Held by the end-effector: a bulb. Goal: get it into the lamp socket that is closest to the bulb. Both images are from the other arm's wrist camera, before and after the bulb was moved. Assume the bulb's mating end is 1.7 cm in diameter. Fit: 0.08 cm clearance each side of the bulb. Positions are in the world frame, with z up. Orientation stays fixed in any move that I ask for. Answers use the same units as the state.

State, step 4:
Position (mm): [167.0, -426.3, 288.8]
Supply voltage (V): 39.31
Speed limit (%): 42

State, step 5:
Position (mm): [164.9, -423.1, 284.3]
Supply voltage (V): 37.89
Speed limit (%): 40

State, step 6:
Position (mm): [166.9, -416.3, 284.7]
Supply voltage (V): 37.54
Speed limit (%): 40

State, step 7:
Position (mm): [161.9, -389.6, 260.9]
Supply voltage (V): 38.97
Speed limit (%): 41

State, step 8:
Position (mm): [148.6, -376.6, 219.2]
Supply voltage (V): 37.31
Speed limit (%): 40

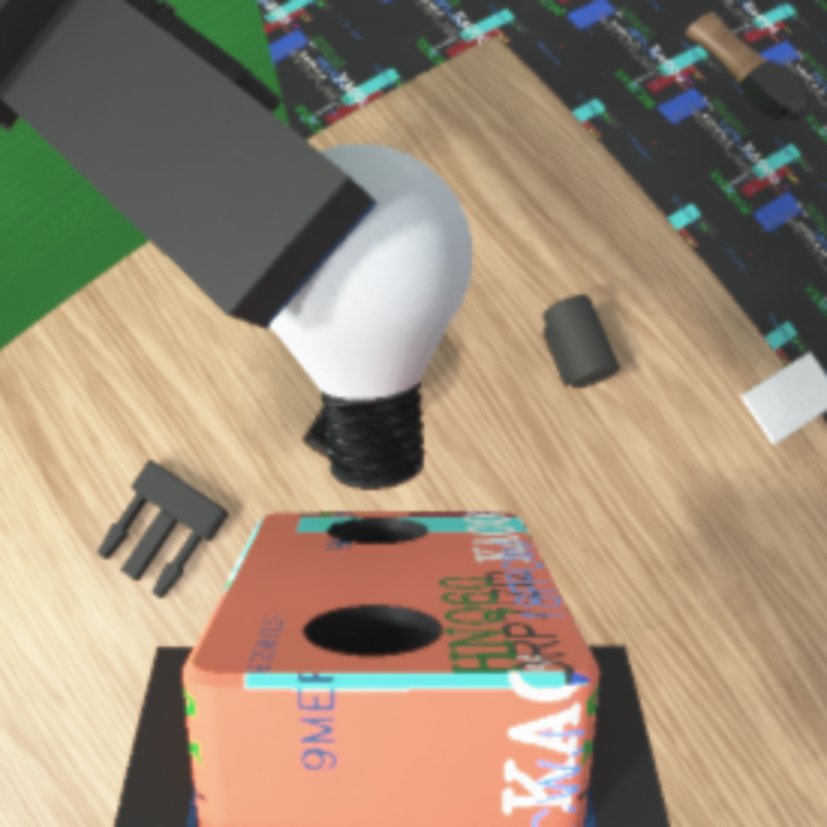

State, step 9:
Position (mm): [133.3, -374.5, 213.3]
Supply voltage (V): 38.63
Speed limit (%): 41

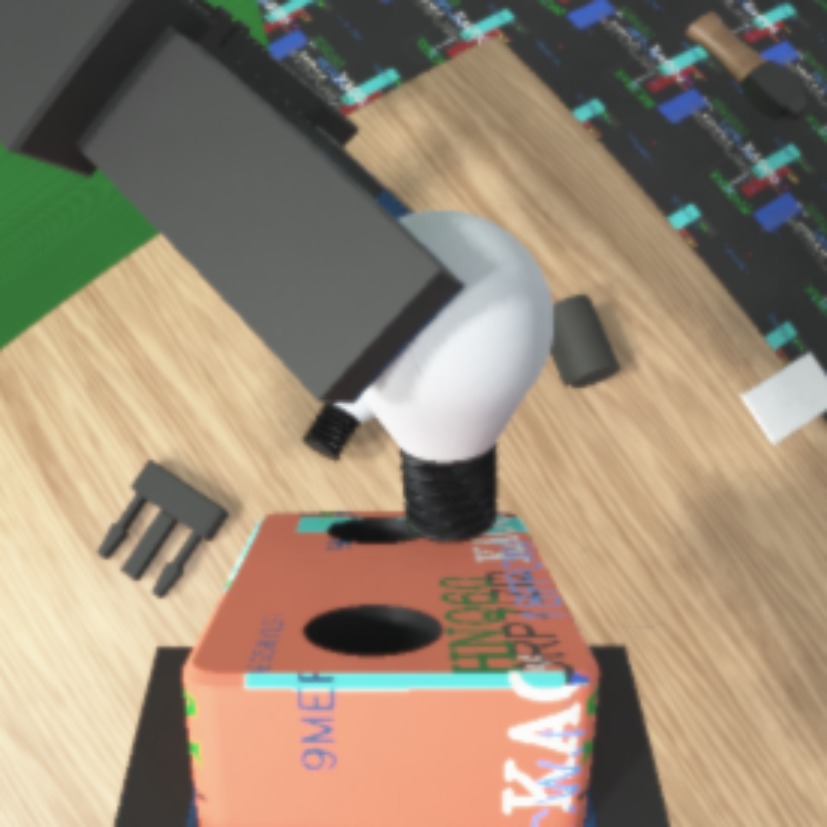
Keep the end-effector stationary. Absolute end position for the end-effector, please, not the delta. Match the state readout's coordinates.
[133.3, -374.5, 213.3]
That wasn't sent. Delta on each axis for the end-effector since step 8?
[-15.3, 2.1, -5.9]
